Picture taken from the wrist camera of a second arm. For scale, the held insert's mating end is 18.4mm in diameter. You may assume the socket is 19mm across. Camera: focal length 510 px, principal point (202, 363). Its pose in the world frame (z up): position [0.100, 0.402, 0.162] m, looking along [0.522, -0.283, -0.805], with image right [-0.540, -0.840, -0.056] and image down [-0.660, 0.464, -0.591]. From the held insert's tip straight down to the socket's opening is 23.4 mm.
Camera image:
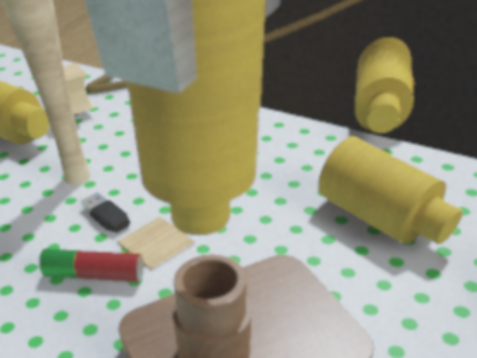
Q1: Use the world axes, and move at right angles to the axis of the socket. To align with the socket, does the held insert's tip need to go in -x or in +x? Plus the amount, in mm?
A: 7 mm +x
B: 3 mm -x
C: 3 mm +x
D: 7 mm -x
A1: B
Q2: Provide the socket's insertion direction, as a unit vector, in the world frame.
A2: [0.00, 0.00, -1.00]
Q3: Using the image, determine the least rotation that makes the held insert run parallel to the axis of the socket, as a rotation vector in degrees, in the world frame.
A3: [-2, -2, 0]
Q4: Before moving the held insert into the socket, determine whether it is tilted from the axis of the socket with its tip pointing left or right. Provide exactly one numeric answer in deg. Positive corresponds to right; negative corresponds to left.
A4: -1
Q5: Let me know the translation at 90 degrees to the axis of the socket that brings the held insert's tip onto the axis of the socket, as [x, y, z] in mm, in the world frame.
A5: [-2.9, -0.3, 0.0]
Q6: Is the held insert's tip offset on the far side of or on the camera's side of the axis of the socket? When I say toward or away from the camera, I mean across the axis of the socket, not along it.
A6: Far side
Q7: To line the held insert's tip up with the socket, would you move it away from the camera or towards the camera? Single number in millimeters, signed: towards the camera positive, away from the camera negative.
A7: 2
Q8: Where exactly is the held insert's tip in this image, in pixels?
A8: (200, 218)
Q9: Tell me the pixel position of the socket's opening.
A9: (209, 278)
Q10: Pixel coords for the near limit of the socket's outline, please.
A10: (211, 298)
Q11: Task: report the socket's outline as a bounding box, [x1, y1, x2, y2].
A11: [182, 259, 237, 298]
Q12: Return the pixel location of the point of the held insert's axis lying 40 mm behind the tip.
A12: (193, 81)
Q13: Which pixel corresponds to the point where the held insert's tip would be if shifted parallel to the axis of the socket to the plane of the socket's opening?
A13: (204, 274)
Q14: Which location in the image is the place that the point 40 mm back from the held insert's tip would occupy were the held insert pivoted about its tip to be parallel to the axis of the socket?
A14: (191, 84)
